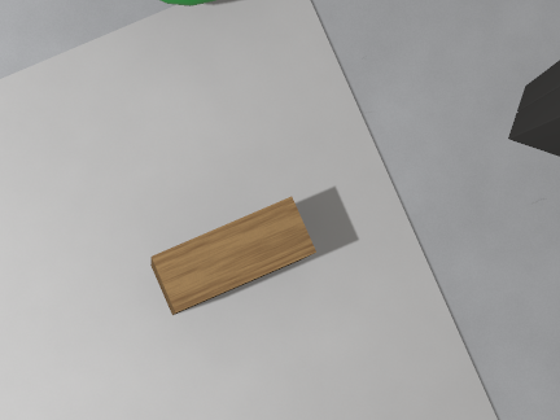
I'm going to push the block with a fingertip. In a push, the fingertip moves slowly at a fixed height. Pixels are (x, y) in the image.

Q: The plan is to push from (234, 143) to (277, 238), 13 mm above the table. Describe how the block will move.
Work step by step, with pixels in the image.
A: In the image, it goes mostly down.
The center of mass is at (229, 259).
The push's line passes right of the center of mass.
Pushing down, right of the center of mass, turns it clockwise.
Answer: It slides, and turns clockwise by about 30° (seen from above).
